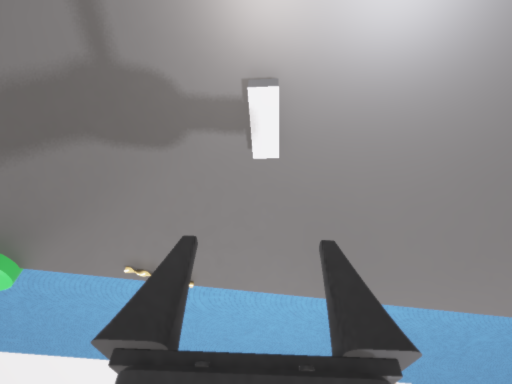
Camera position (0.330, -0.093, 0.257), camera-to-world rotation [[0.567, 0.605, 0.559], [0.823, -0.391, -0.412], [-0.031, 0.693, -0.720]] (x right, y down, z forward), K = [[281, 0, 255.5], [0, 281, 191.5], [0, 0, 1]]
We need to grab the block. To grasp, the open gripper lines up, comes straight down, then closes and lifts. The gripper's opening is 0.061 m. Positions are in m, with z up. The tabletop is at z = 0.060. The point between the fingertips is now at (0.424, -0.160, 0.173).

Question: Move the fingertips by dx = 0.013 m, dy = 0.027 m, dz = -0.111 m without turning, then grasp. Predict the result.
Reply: A finger hits the block on the way in.
